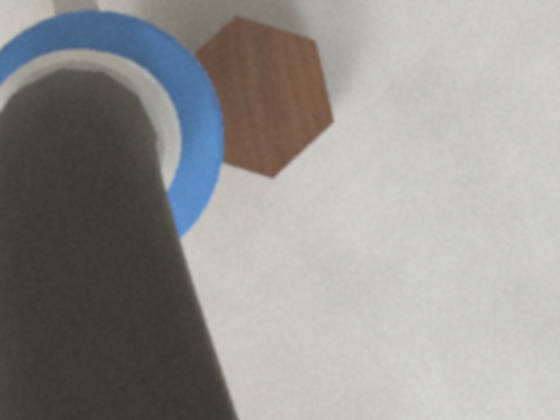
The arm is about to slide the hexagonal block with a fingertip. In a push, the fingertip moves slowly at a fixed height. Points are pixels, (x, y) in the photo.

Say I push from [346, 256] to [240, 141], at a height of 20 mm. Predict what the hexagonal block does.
It slides, and turns clockwise by about 30° (seen from above).
